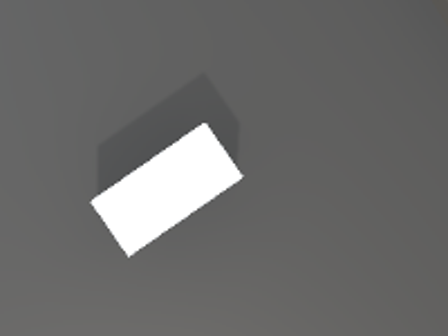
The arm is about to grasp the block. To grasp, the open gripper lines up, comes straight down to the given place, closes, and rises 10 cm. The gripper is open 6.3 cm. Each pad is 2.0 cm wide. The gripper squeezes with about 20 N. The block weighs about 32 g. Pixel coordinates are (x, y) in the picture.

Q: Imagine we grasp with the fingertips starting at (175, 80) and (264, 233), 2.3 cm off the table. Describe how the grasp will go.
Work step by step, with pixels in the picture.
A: Way in: clear.
The fingers overlap it by 0.9 cm from their tips.
Width at the pads: 2.3 cm
Once gripped, the pads press on it head-on.
Weight: about 32 g
Center of mass: (167, 188), 2.0 cm horizontally from the middle of where it's gripped
The pads can hold that.
Answer: It's held firmly, and lifts cleanly.
